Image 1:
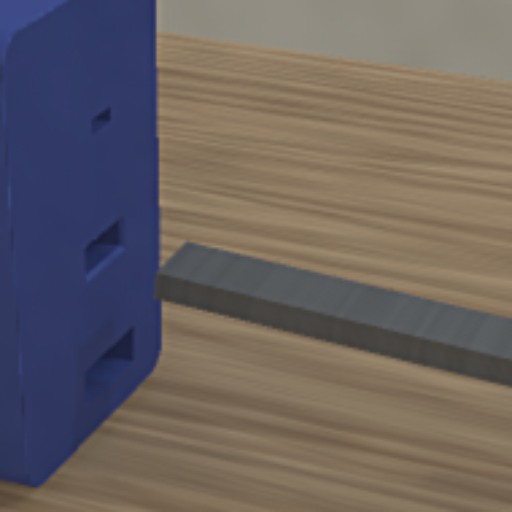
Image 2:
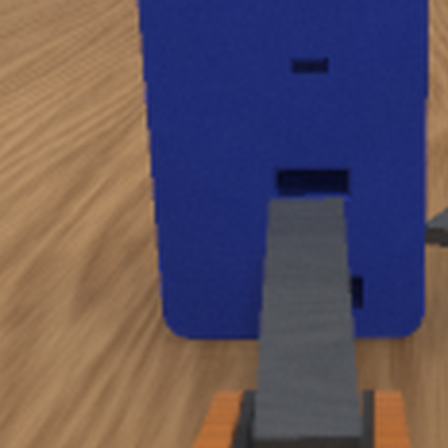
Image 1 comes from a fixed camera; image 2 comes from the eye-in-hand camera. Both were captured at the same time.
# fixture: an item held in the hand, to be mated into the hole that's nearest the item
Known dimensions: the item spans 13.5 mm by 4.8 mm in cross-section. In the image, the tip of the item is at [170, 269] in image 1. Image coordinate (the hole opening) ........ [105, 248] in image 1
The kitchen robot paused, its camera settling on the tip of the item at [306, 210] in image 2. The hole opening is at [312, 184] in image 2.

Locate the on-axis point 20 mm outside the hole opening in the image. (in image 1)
[213, 267]
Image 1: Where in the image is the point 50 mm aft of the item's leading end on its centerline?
[460, 340]
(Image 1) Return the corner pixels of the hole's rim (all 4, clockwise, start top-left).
[86, 250], [122, 219], [123, 246], [87, 278]
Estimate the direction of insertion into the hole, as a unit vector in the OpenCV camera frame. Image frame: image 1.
[-0.90, -0.21, 0.39]
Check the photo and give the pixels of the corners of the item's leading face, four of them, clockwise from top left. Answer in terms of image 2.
[269, 198], [343, 197], [343, 221], [270, 222]
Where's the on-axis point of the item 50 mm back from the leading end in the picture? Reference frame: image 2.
[307, 338]
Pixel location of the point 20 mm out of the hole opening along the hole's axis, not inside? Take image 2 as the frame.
[307, 214]
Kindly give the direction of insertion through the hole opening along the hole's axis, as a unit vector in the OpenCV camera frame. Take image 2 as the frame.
[0.02, -0.39, 0.92]
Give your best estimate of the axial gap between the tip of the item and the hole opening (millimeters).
12 mm
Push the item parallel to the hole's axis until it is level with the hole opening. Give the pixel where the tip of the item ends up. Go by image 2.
[309, 191]
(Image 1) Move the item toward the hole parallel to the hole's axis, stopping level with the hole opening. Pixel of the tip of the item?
[104, 257]
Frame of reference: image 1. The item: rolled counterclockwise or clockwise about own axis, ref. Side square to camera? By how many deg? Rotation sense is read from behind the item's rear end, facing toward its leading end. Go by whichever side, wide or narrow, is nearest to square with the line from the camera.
Counterclockwise, 28°
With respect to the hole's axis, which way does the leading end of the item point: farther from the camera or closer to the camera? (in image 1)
Closer
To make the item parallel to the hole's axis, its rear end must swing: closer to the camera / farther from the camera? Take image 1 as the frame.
Closer
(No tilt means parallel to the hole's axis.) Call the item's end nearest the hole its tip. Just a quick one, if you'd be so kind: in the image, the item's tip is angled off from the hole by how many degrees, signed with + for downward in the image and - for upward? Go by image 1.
-4°
